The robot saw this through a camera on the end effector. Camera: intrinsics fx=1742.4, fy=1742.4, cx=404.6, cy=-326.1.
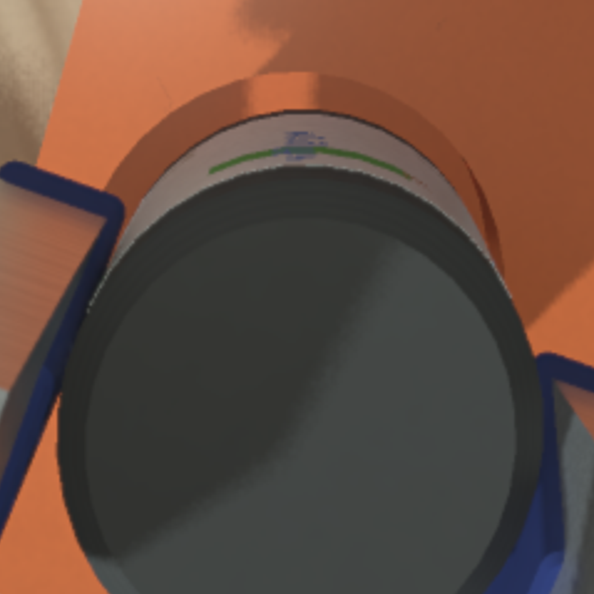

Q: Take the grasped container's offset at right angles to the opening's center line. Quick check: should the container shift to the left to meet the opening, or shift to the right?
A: It should shift to the left.

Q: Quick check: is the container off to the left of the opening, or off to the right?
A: It's off to the right.

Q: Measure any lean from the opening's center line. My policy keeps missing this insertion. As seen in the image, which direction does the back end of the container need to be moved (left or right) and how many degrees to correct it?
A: Right, 2 degrees

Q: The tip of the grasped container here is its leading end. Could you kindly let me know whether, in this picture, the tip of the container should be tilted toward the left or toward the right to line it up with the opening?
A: The tip should be tilted toward the left.

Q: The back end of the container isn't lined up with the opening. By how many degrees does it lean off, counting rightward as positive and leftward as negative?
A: -2°
